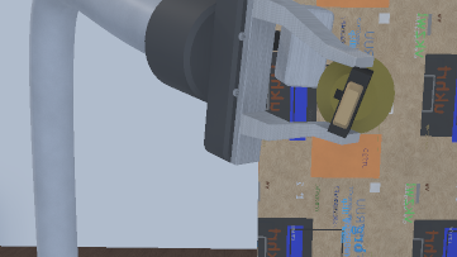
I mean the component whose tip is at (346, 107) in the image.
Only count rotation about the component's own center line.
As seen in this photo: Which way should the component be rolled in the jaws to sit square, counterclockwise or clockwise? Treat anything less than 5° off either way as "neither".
Counterclockwise
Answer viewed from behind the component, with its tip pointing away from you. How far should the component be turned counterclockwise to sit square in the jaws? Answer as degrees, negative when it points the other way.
-12
